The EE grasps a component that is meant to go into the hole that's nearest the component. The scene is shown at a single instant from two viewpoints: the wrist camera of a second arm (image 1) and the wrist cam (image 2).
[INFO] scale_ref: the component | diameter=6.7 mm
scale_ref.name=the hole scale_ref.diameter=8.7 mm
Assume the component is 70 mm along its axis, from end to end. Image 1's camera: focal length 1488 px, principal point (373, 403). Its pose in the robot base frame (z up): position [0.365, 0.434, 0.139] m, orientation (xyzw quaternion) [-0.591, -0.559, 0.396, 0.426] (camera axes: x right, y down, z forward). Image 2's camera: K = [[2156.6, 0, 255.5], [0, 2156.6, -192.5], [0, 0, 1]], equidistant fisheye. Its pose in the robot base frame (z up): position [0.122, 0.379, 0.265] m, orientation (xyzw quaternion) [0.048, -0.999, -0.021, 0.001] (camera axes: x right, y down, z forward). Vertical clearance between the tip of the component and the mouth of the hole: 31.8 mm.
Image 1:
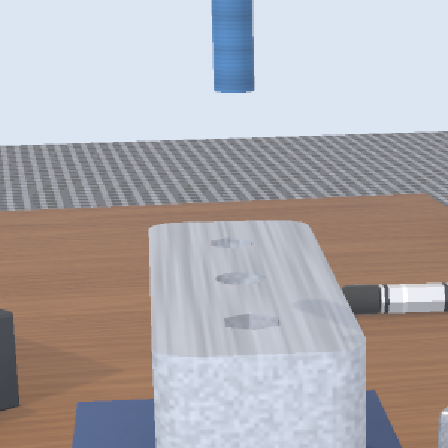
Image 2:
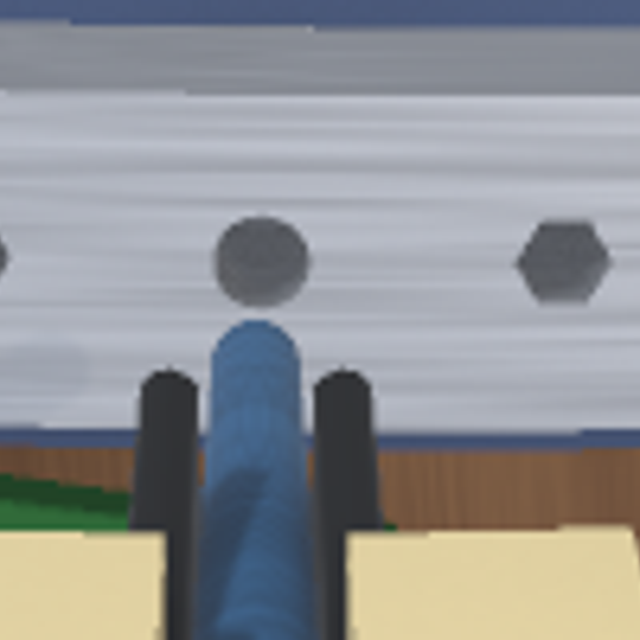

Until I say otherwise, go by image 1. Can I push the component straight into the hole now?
Yes. It's lined up and straight, so guide it straight in.
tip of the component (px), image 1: (234, 90)
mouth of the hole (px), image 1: (240, 278)
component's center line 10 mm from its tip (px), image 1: (232, 27)
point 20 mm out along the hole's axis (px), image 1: (238, 161)
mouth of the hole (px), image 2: (261, 262)
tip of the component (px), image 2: (255, 362)
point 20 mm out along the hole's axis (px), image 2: (261, 324)
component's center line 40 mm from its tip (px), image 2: (255, 563)
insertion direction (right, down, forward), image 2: [0.00, -0.04, 1.00]
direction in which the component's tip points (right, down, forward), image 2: [0.00, -0.04, 1.00]
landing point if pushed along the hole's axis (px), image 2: (255, 258)
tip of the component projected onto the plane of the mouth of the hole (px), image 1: (238, 279)
